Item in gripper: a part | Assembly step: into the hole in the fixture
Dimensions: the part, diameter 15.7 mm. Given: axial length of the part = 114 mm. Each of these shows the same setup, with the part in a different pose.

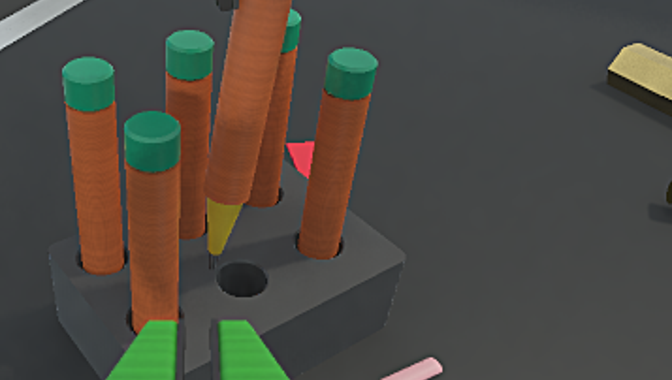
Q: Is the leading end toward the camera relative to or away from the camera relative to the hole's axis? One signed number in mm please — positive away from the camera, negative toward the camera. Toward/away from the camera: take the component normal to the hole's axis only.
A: -3
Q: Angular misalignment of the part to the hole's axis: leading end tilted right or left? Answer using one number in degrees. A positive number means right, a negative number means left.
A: -6
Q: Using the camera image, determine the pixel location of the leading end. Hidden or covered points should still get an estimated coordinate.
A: [211, 268]
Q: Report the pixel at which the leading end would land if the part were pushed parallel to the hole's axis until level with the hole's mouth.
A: [210, 281]
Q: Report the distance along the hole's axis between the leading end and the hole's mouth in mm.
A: 6 mm

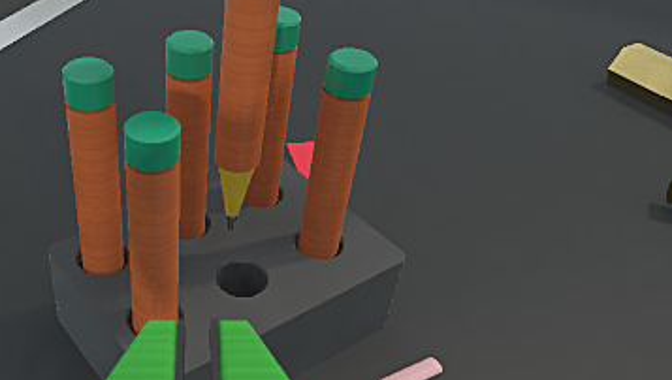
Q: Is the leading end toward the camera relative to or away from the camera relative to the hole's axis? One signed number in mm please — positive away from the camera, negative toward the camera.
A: 15
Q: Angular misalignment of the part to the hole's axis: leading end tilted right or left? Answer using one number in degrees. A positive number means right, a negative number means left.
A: -1
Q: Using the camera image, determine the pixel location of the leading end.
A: [230, 229]
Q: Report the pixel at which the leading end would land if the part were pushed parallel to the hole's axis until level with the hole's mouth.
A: [228, 250]
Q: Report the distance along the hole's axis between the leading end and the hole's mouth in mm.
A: 11 mm
